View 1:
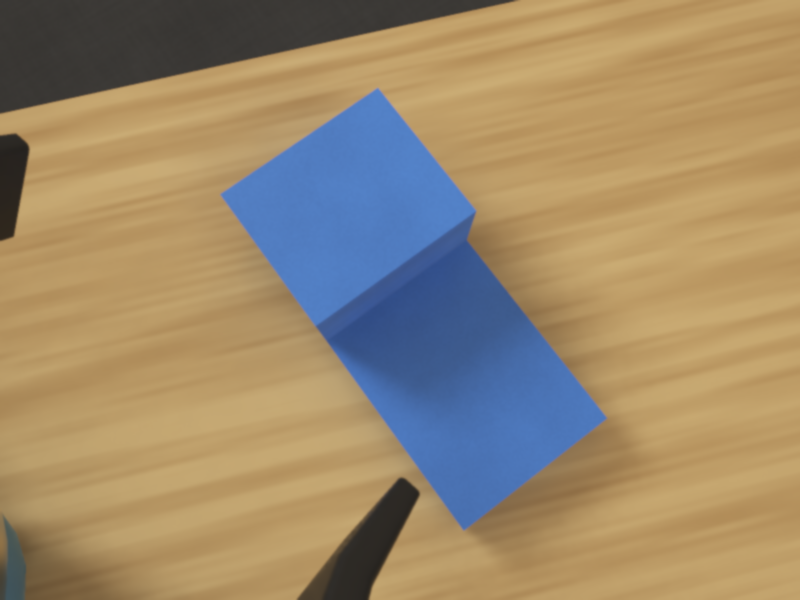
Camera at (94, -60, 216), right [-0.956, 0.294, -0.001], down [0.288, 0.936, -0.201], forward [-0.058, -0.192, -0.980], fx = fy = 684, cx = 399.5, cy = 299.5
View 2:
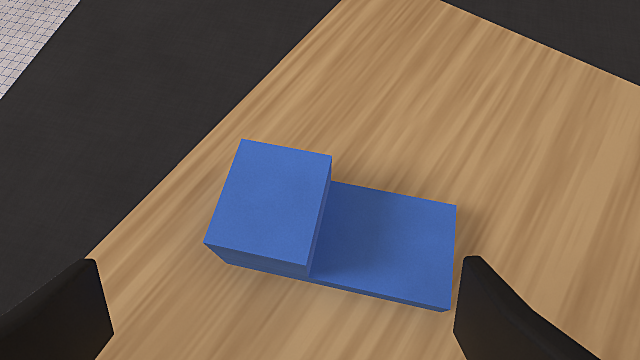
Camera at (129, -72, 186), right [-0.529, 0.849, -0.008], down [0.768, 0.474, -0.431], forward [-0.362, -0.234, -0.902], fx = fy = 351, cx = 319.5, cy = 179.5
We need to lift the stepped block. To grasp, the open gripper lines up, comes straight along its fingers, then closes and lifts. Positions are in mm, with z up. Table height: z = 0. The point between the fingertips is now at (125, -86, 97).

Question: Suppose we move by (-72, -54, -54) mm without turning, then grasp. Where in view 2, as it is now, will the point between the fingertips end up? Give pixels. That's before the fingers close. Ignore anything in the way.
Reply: (284, 120)

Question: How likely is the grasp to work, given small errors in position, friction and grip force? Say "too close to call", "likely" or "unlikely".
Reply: unlikely
